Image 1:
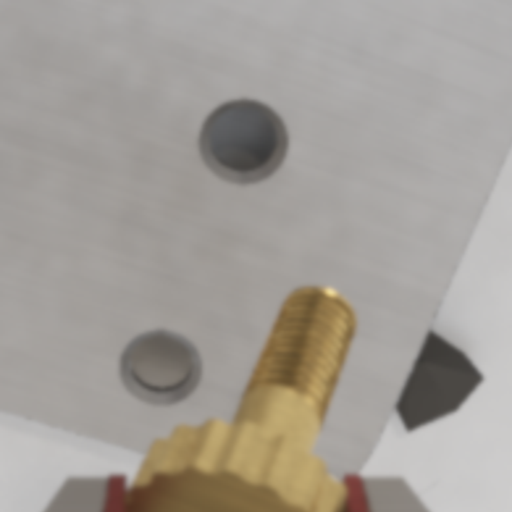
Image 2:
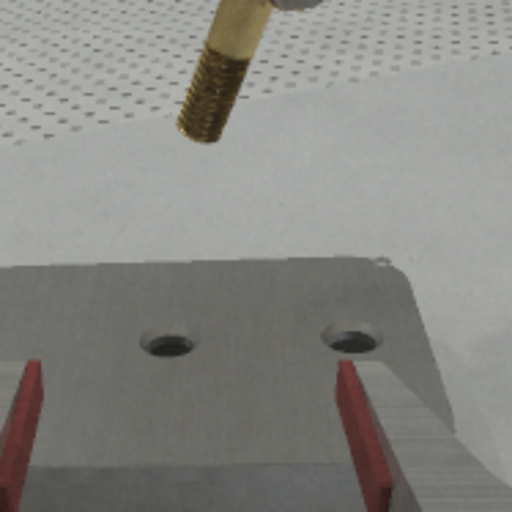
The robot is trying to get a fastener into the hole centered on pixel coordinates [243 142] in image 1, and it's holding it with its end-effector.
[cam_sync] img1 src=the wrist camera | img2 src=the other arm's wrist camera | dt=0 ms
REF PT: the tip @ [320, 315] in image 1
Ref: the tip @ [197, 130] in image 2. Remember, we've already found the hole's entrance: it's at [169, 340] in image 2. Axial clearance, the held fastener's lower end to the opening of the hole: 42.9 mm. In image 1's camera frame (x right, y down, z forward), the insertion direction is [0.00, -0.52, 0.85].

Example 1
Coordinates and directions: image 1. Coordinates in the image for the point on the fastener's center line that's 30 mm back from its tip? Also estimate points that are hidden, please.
[253, 482]
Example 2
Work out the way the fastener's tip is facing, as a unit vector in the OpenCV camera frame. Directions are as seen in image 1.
[0.30, -0.72, 0.63]
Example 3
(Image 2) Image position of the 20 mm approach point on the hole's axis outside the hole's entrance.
[164, 259]
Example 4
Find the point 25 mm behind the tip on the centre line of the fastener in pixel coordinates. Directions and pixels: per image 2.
[241, 17]
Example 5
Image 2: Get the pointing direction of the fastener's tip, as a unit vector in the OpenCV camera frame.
[-0.31, 0.64, 0.71]
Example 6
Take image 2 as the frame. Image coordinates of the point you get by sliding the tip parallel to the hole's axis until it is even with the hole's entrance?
[205, 313]
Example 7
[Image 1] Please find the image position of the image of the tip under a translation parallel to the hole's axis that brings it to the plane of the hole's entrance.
[299, 212]
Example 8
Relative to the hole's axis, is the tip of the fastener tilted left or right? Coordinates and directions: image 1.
Right
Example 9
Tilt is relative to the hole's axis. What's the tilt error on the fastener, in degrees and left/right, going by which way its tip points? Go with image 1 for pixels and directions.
20° right
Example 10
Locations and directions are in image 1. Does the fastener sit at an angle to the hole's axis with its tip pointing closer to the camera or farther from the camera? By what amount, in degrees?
Closer, 14°
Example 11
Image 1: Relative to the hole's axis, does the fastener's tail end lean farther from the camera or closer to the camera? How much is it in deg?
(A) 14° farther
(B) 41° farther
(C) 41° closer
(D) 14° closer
A
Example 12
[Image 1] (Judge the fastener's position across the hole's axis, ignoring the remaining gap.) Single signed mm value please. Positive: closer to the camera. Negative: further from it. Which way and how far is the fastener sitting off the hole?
-12.4
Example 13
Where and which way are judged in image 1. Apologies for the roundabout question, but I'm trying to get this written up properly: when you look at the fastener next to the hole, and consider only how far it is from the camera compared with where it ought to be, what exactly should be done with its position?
Move it closer to the camera
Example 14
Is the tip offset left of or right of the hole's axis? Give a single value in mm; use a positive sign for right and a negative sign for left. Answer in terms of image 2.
+8.5
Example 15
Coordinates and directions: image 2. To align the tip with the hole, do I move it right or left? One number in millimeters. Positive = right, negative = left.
-8.5
